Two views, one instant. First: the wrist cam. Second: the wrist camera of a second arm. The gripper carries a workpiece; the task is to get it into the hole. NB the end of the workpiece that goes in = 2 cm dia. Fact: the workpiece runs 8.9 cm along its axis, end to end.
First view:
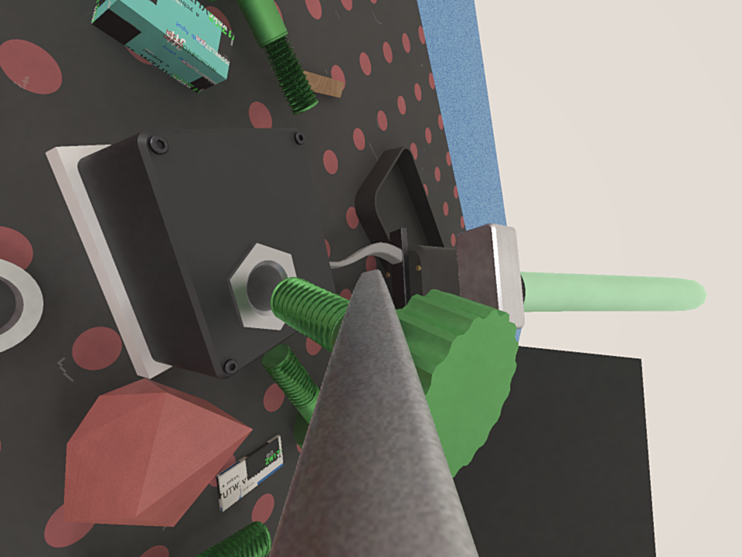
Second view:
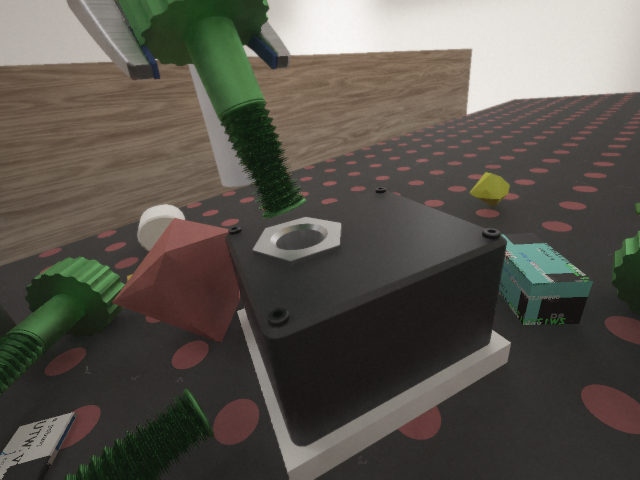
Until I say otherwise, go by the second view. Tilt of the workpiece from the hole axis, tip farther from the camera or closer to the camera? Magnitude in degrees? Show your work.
If it were straight, the workpiece would be seen about 70° from end-on
It's seen about 84° from end-on
Its tail end leans 84 - 70 = 14° farther from the camera, so its tip points closer to the camera
Answer: closer, 14°
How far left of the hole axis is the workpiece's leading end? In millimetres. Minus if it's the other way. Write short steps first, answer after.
Tip at x=285, y=210, hole at x=299, y=235
Gap along the axis ≈ 12.8 mm
Pushed straight in, it lands at x=290, y=237
Its miss has a component of 9.2 px left
Scale that way ≈ 2.3 px/mm
Offset = 9.2 / 2.3 = 4.0 mm
Answer: +4.0
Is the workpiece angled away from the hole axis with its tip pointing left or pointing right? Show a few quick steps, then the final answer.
Tip at x=285, y=210
50 mm back along its center line: x=233, y=90
If it were straight, that would be at x=261, y=76
The difference has a component of 31.8 px left
At about 2.77 px/mm, that's 31.8 / 2.77 = 11.5 mm
Its tail end leans asin(11.5 / 50) = 13° that way, so its tip points right
Answer: right
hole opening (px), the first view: x=269, y=288
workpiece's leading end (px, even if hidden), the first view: x=289, y=298
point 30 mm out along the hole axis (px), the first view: x=320, y=289
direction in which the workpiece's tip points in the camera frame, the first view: [-0.67, -0.26, 0.70]
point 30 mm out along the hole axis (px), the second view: x=288, y=168
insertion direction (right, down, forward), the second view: [0.12, 0.90, 0.42]
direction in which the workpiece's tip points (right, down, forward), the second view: [0.37, 0.90, 0.21]
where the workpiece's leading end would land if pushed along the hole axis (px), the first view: x=269, y=297
